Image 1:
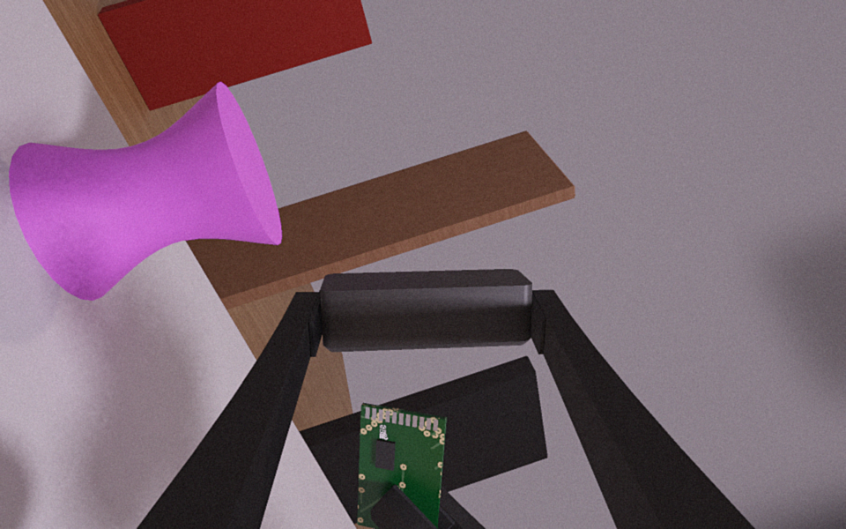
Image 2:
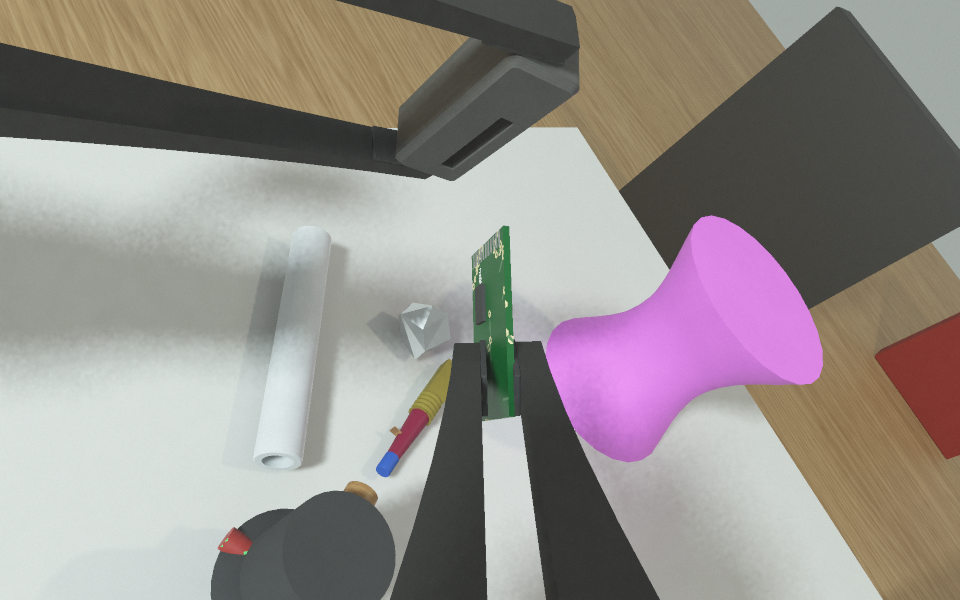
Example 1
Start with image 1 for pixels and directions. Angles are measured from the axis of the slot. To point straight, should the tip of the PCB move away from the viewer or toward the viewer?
away
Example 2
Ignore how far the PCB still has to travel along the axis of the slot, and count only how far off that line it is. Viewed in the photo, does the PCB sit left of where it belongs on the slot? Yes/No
Yes
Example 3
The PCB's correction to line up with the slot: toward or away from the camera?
Toward
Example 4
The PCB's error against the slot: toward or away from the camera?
Away
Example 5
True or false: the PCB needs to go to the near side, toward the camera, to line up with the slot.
True
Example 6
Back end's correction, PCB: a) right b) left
a
